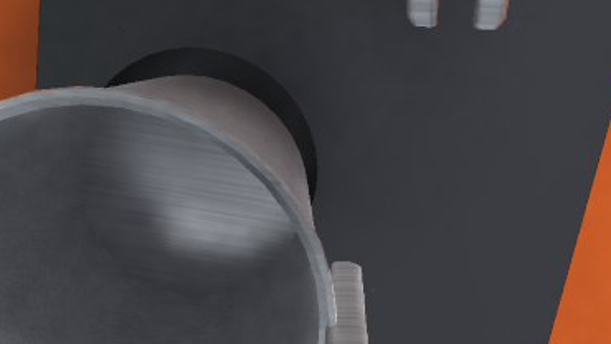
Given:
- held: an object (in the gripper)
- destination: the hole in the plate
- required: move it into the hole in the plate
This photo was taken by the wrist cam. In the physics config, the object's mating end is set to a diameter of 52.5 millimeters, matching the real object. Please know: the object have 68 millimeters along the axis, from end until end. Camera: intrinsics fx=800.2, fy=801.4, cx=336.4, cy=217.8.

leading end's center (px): (192, 191)
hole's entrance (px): (198, 168)
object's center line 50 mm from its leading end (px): (134, 276)
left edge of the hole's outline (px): (79, 168)
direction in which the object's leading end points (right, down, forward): [0.03, -0.32, 0.95]
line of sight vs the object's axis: 20 deg
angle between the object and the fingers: 3 deg
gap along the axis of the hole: 8 mm
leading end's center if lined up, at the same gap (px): (191, 178)
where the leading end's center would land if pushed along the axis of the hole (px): (199, 180)
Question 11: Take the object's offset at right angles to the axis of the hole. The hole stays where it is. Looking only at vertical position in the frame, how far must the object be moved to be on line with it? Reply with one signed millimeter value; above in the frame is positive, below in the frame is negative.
+3 mm
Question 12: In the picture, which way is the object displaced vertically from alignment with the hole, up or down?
Down
